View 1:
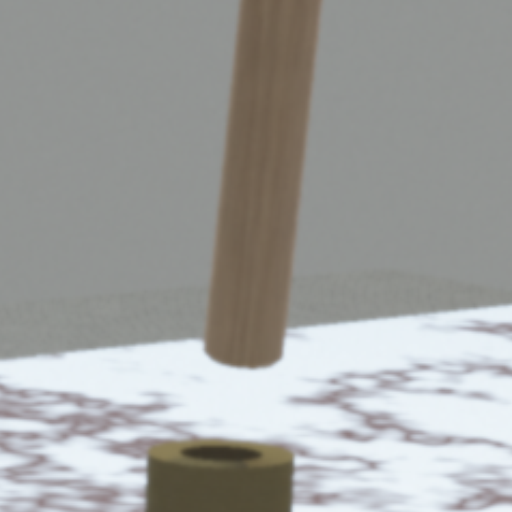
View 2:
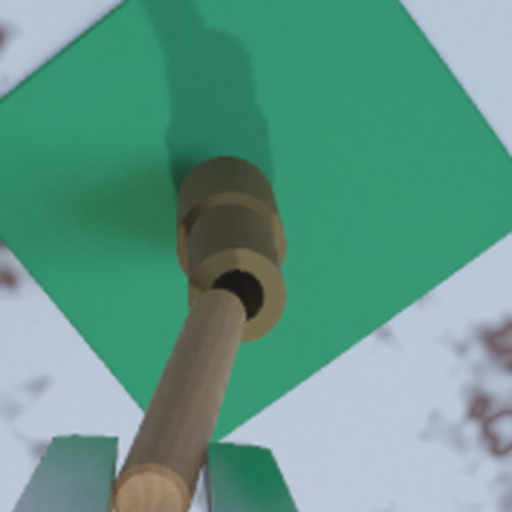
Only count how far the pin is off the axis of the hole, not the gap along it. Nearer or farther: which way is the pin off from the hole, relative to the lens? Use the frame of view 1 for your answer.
Nearer
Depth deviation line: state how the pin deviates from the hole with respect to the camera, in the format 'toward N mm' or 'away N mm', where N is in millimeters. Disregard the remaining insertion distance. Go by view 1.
toward 2.5 mm
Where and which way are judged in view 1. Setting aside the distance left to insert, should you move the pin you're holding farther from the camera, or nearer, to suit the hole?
Farther
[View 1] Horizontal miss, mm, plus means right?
1.7 mm
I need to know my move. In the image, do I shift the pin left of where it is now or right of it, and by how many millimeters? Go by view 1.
Left of it, 1.7 mm
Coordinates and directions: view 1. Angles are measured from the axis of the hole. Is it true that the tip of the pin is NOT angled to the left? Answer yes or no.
no
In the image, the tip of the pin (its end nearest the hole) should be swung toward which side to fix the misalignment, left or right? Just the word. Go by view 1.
right
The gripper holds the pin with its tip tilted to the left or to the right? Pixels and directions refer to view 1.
The tip is tilted to the left.
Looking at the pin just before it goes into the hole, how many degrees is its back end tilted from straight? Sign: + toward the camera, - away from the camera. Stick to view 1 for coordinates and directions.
+6°
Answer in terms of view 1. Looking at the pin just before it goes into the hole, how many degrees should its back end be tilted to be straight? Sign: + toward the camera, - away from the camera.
-6°
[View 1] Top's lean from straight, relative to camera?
6° toward the camera.
